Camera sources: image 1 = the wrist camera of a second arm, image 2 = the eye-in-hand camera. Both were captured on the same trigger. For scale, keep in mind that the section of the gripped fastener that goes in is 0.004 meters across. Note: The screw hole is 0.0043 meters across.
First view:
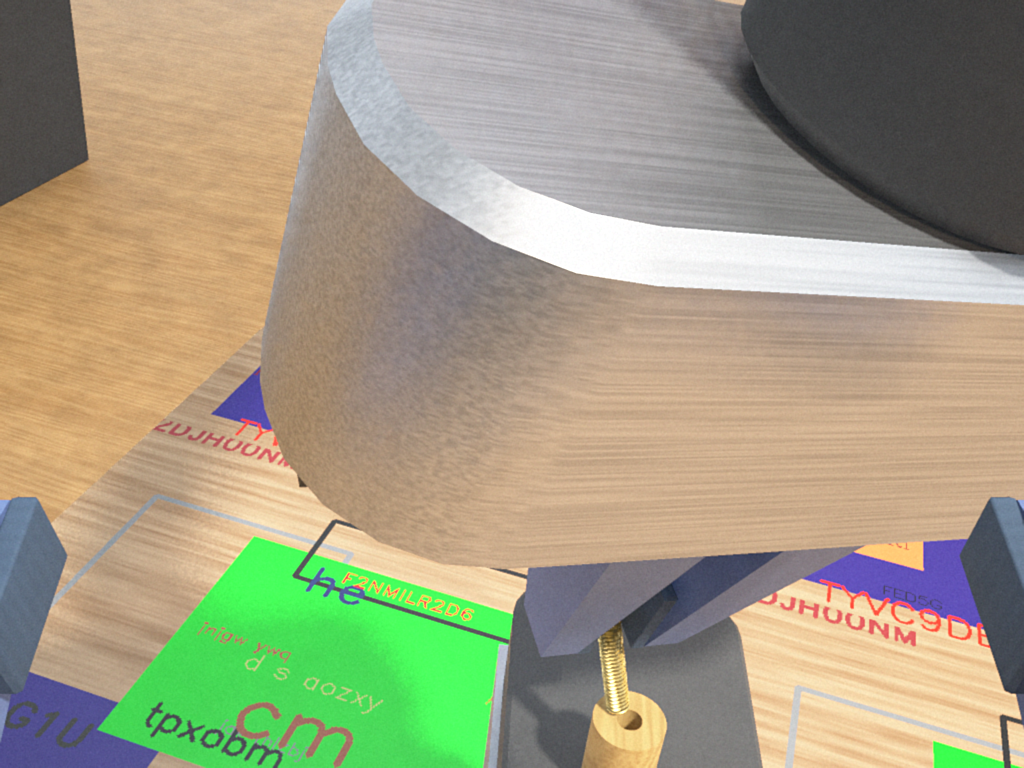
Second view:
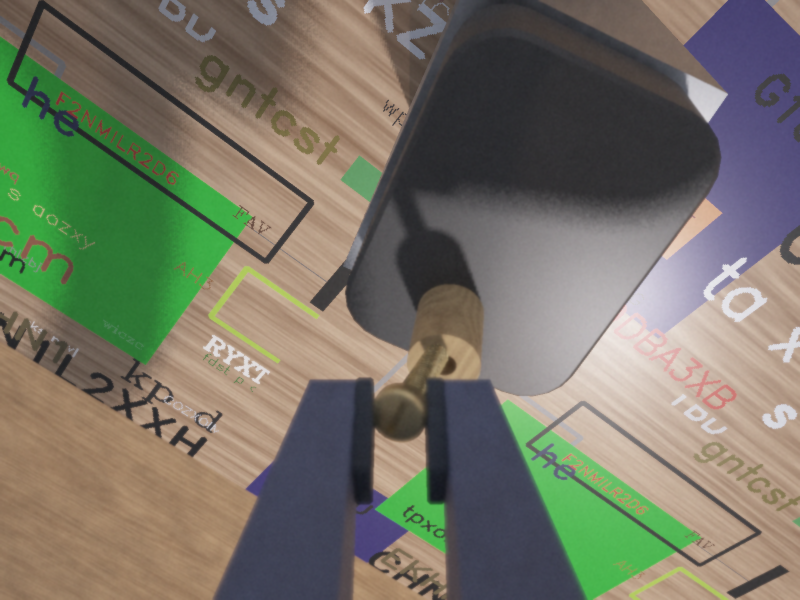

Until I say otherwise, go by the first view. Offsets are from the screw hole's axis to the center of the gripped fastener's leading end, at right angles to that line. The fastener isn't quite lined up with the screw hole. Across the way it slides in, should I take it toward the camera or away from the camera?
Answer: toward
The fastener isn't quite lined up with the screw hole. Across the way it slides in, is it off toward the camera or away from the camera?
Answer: away
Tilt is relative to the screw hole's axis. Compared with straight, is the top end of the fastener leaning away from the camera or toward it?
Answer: Away
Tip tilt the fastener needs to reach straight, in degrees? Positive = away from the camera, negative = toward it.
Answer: +8°
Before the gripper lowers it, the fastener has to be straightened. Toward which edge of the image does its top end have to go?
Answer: Right
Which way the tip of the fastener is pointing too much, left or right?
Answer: It points too much to the right.
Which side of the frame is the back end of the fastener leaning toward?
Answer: Left
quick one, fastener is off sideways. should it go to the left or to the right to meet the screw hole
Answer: to the right
